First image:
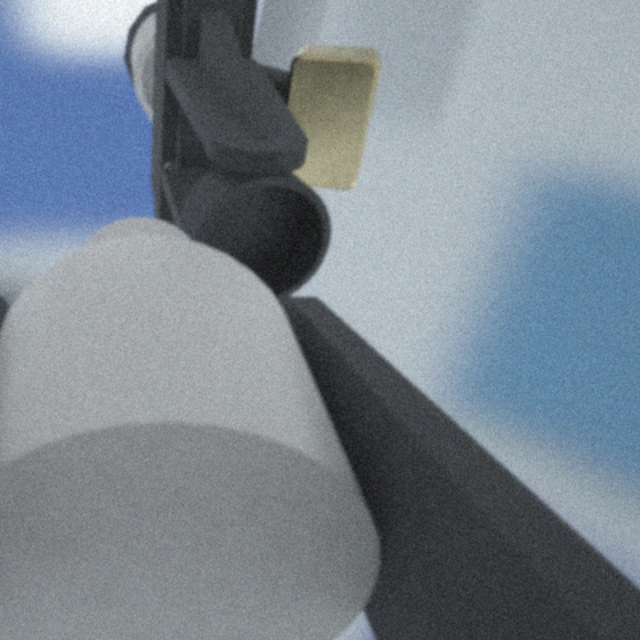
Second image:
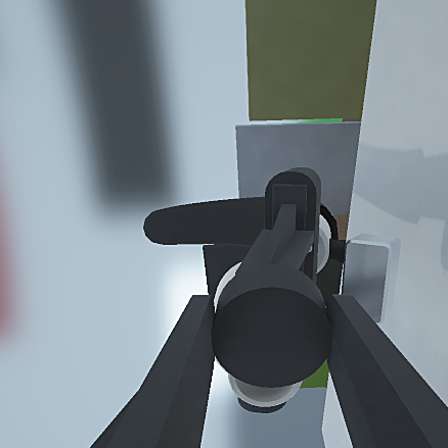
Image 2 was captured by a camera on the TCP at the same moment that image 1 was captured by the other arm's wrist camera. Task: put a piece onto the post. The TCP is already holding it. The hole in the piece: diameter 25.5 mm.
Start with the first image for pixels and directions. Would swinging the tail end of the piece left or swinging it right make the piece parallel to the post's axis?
right
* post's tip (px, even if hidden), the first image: (138, 274)
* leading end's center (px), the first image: (263, 246)
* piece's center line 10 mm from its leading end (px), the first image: (247, 227)
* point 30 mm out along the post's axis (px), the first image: (135, 212)
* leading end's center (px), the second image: (270, 313)
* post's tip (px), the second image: (265, 375)
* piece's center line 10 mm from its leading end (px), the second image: (271, 333)
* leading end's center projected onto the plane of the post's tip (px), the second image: (269, 299)
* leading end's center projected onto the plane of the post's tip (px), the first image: (274, 270)
